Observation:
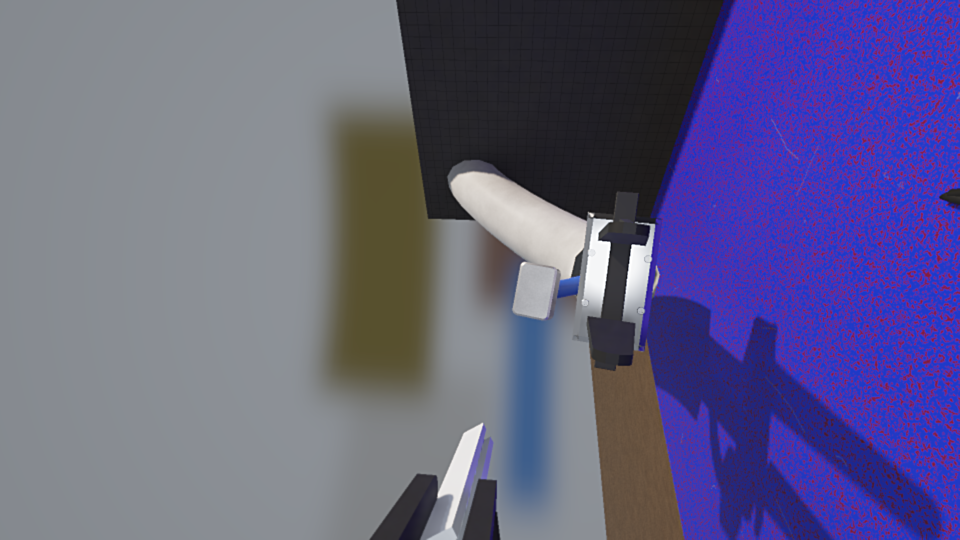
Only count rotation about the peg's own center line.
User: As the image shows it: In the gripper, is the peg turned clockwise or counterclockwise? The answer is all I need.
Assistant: Counterclockwise
